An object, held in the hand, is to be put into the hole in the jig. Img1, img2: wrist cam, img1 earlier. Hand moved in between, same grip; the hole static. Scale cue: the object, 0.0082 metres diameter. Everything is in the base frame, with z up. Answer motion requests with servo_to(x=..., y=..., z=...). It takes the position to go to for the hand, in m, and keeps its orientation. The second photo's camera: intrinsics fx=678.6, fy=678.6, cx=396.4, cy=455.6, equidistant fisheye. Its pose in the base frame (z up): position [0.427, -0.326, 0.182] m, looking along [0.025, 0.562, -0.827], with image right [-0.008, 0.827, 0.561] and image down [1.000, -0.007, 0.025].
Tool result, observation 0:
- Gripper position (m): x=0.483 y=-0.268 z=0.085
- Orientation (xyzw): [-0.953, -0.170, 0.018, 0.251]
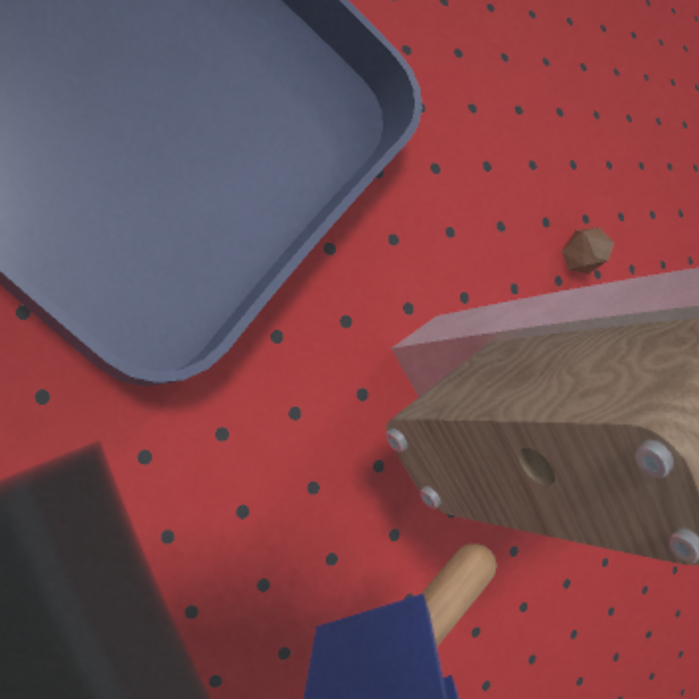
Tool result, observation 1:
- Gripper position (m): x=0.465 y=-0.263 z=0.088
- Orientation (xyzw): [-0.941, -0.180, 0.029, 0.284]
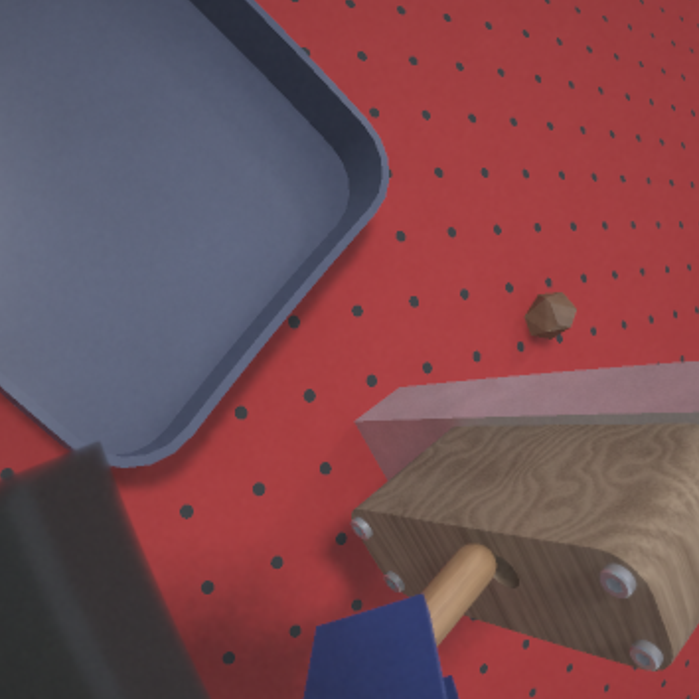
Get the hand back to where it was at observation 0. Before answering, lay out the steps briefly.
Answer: Now at x=0.465 y=-0.263 z=0.088
Move by x=0.018 y=-0.005 z=-0.003
x: 0.465 + 0.018 = 0.483
y: -0.263 - 0.005 = -0.268
z: 0.088 - 0.003 = 0.085
Answer: servo_to(x=0.483, y=-0.268, z=0.085)
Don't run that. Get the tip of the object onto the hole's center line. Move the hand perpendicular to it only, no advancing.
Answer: servo_to(x=0.469, y=-0.260, z=0.089)
